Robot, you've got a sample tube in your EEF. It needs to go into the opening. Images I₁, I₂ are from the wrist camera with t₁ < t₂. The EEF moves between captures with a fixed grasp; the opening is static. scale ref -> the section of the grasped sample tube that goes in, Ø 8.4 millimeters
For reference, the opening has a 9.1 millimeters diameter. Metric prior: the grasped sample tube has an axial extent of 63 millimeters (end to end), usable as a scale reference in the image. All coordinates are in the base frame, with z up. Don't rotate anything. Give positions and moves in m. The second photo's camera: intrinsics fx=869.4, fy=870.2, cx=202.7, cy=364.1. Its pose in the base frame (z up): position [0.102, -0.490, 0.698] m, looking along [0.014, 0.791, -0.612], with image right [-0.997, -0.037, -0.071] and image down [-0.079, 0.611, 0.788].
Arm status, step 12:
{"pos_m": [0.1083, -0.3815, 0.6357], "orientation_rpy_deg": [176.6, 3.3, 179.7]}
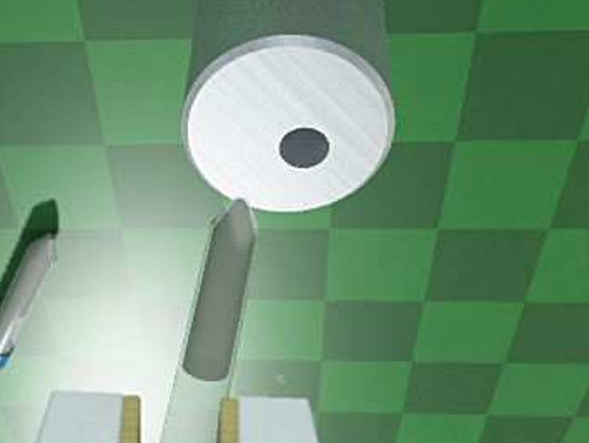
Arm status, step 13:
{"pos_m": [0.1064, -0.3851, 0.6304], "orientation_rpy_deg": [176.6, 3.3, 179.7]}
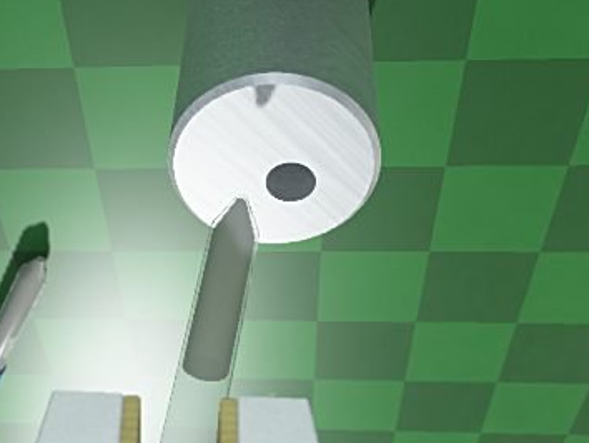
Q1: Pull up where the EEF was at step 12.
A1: [0.1083, -0.3815, 0.6357]
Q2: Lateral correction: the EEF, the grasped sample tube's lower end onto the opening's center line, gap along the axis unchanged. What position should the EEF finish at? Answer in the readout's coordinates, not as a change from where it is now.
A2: [0.0978, -0.3826, 0.6304]
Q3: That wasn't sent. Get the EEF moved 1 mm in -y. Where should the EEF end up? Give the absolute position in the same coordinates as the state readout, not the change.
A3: [0.1064, -0.3861, 0.6304]
